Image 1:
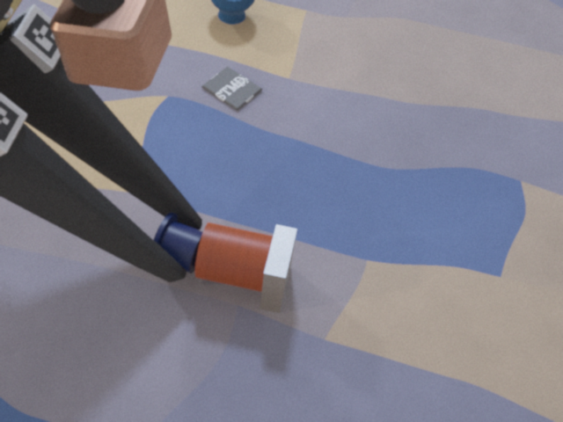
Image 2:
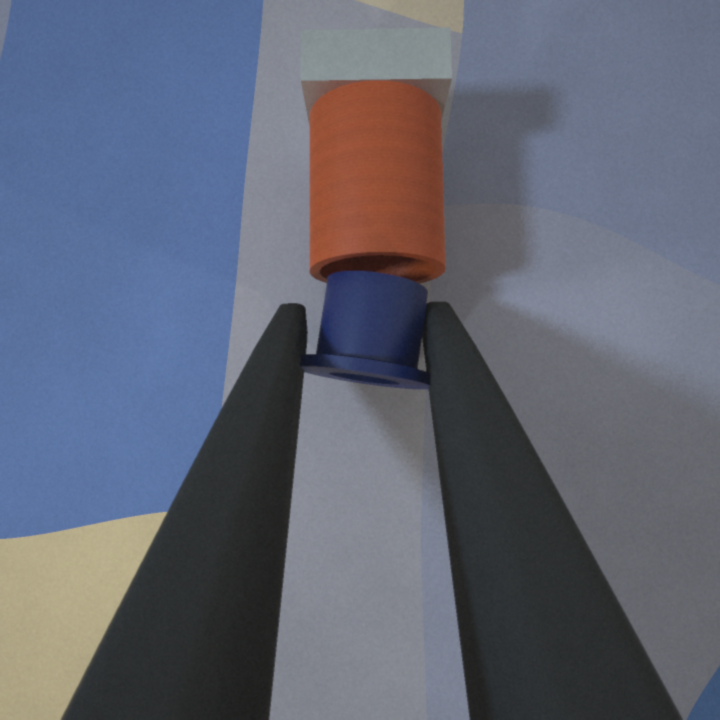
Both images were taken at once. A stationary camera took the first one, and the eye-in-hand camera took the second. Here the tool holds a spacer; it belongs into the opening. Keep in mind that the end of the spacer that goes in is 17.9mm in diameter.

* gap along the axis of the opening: 1.7 mm
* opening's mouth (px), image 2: (377, 272)
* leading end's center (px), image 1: (198, 253)

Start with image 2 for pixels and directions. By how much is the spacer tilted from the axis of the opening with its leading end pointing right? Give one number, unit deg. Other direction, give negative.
9

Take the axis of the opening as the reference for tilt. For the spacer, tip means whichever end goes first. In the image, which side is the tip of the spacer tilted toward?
Right
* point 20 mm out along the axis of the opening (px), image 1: (155, 239)
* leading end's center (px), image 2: (377, 286)
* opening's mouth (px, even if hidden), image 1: (202, 249)

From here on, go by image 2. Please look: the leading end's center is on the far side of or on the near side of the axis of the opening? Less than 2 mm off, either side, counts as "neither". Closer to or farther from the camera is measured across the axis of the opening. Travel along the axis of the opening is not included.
far side

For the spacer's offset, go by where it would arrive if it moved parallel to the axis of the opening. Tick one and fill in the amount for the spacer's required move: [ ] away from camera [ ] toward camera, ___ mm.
Toward camera, 3.1 mm
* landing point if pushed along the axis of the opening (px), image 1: (202, 254)
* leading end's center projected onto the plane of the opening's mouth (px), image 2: (377, 276)
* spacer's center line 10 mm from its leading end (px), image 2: (369, 341)
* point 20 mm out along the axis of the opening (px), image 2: (378, 388)
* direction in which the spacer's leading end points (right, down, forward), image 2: [0.14, -0.98, 0.12]

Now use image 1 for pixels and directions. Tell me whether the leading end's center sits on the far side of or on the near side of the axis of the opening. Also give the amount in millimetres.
2.6 mm to the far side

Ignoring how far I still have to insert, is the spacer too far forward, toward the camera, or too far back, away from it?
It's too far back.
